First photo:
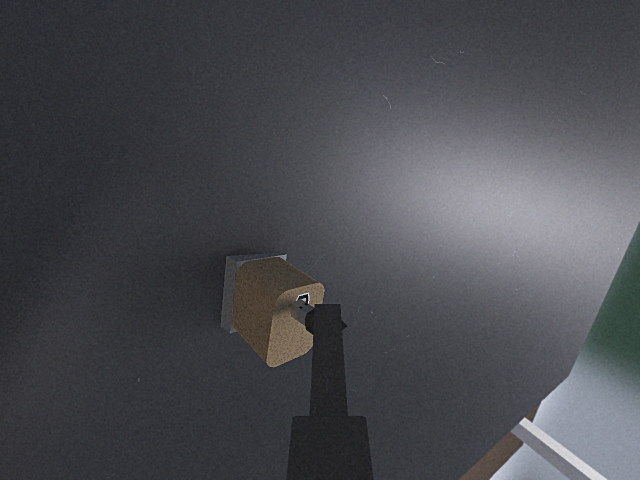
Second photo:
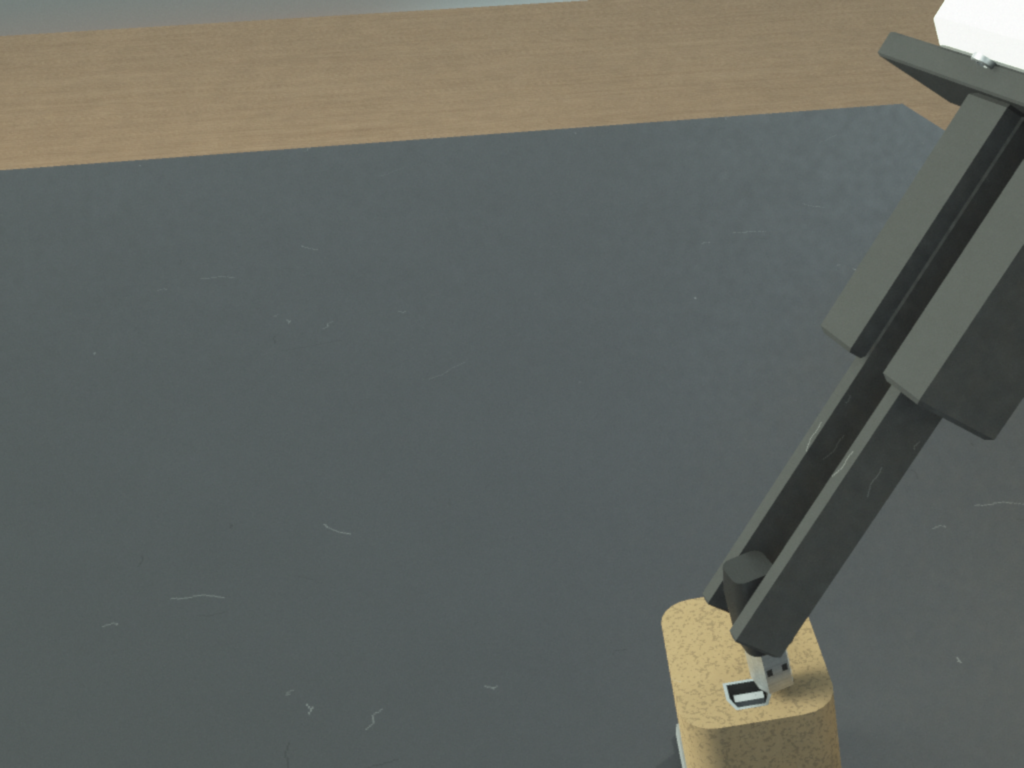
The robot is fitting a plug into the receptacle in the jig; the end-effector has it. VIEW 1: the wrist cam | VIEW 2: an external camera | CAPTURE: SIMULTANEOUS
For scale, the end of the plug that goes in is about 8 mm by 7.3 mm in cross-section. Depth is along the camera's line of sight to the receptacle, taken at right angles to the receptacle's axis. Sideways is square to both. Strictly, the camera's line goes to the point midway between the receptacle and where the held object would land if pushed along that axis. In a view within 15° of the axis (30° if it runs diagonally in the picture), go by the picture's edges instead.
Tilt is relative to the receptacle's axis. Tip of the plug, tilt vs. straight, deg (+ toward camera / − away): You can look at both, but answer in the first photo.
3°
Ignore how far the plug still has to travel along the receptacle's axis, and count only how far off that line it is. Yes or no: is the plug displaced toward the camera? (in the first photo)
Yes
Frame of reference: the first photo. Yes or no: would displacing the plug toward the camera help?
No
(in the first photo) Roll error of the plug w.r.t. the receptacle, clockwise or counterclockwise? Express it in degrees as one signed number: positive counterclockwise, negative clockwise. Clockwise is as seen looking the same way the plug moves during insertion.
14
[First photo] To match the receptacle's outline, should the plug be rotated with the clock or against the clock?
with
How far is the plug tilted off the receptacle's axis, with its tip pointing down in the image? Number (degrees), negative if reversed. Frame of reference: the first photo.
3
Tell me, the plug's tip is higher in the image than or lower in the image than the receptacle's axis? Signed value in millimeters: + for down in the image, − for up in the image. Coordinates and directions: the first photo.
3.9
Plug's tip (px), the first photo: (296, 306)
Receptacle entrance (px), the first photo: (302, 301)
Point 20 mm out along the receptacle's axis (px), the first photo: (327, 320)
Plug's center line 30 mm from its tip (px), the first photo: (340, 336)
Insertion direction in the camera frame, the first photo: [-0.67, -0.33, 0.66]
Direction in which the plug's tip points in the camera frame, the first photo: [-0.73, -0.31, 0.61]
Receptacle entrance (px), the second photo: (748, 693)
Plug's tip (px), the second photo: (774, 680)
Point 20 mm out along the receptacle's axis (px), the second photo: (738, 621)
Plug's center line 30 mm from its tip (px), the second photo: (748, 571)
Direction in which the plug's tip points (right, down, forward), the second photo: [0.26, 0.85, 0.45]
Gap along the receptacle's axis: 2.4 mm
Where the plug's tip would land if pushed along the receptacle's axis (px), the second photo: (775, 689)
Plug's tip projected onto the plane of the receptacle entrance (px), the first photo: (293, 304)
